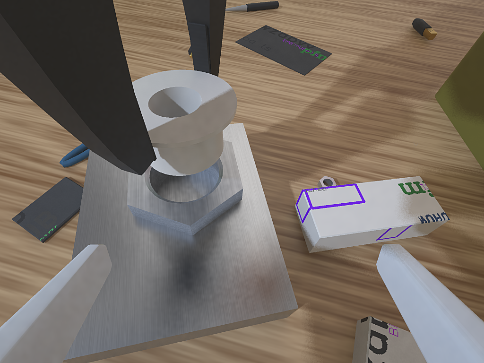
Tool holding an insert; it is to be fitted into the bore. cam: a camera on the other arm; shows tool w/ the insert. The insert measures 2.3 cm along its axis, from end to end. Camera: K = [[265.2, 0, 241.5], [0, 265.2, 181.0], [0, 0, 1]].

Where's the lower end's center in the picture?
(184, 146)
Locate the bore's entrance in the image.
(184, 170)
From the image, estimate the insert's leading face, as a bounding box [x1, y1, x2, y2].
[145, 121, 223, 175]
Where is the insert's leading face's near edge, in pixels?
(190, 174)
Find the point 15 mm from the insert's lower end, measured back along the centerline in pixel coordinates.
(179, 119)
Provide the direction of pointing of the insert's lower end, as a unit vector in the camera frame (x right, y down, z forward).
[-0.01, 0.63, 0.78]
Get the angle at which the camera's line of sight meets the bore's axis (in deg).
38.7
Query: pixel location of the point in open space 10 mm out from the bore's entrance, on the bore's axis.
(181, 157)
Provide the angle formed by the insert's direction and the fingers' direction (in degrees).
0.0
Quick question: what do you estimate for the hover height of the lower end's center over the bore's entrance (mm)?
18.5
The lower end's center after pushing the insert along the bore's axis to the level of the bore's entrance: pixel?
(189, 171)
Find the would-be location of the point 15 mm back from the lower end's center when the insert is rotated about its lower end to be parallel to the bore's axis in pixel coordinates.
(180, 120)
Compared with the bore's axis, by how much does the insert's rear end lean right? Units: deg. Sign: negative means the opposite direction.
-1.5
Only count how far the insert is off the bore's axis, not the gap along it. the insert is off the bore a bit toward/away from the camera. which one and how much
toward, 1.3 mm
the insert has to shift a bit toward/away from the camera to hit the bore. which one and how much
away, 1.3 mm
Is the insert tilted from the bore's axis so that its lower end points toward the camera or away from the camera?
toward
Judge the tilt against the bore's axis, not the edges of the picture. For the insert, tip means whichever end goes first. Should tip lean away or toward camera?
away
